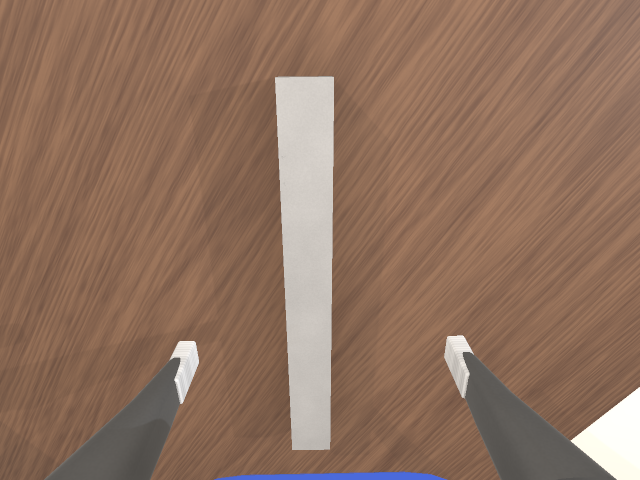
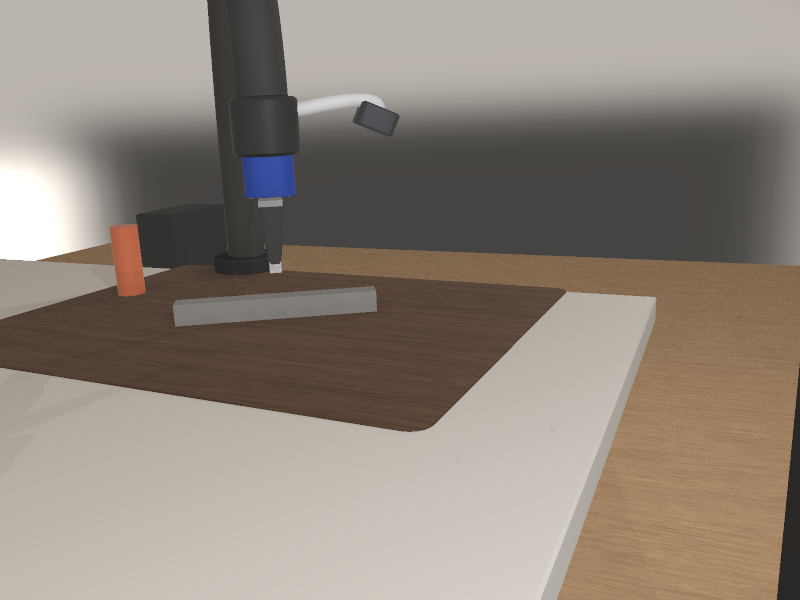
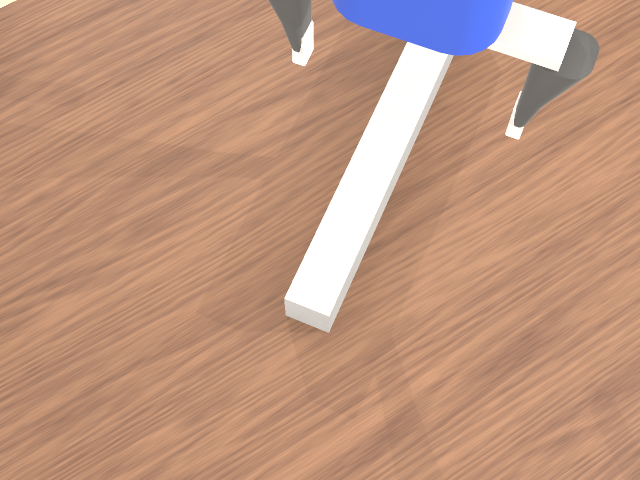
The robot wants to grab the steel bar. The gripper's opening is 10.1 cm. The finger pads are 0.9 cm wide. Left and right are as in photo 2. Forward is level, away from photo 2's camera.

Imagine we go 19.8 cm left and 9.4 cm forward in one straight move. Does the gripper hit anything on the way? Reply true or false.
true
